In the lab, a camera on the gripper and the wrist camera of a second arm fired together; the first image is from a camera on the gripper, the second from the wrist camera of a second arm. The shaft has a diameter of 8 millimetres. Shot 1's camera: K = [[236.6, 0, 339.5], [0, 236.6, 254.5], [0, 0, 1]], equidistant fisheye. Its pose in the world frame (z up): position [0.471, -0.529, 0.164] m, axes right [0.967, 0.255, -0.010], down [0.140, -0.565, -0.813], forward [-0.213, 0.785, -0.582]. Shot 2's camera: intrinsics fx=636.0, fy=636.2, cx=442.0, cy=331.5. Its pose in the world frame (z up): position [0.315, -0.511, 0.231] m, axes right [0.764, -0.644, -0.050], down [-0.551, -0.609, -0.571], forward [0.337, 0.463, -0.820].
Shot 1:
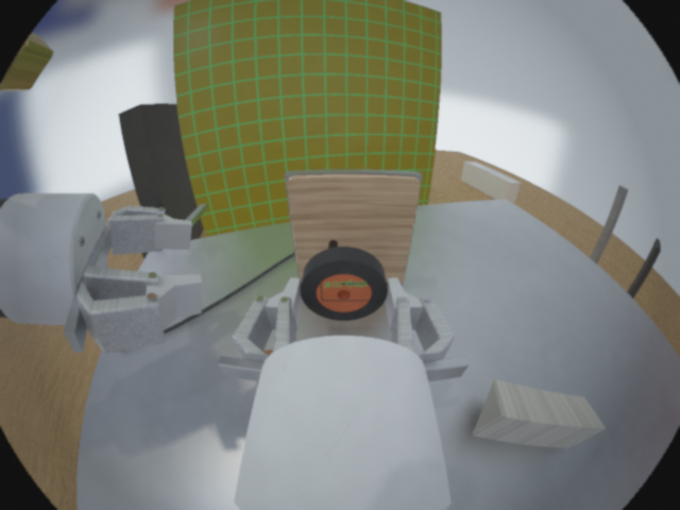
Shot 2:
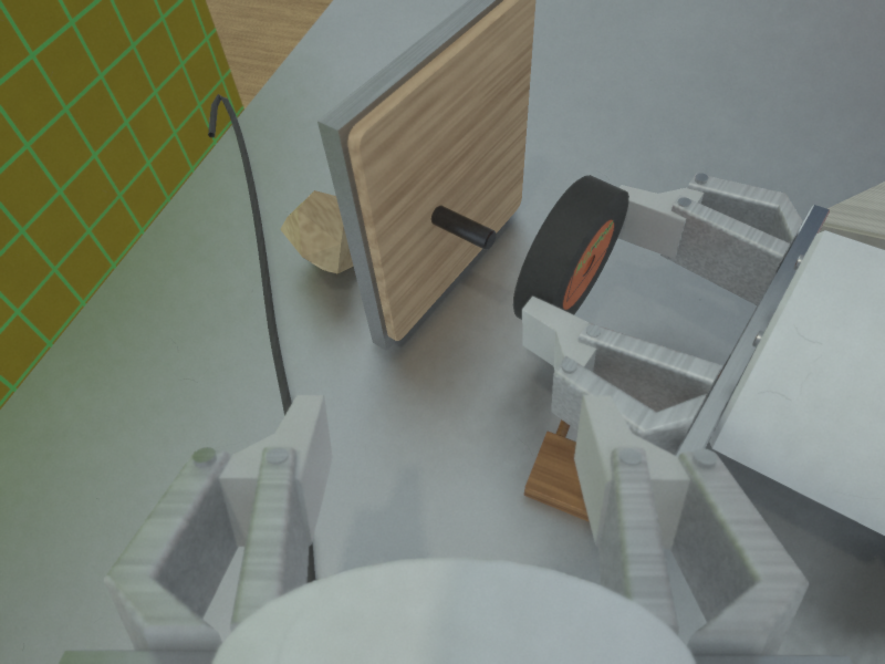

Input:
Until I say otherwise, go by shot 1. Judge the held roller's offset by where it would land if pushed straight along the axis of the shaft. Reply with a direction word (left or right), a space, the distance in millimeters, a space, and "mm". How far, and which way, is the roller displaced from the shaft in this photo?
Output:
right 9.0 mm
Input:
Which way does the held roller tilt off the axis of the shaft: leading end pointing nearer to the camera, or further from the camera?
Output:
nearer
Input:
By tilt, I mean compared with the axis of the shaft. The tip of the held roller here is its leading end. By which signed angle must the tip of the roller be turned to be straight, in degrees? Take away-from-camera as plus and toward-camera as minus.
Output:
+2°
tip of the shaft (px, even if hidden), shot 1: [332, 261]
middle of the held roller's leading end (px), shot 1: [343, 279]
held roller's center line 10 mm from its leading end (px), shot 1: [343, 289]
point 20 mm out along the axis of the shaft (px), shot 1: [330, 278]
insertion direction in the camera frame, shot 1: [0.01, -0.58, 0.81]
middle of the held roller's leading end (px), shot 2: [553, 248]
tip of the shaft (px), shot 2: [491, 240]
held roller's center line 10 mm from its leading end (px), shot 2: [578, 260]
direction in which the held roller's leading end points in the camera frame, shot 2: [-0.81, -0.48, 0.34]
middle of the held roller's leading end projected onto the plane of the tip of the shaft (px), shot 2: [504, 225]
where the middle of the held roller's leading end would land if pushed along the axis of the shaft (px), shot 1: [343, 260]
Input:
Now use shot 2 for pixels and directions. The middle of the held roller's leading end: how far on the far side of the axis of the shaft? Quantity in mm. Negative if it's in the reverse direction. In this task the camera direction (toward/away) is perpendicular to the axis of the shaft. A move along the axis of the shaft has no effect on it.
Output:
+5.2
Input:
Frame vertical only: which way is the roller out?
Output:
Toward the top
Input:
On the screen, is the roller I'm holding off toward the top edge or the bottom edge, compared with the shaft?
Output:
top
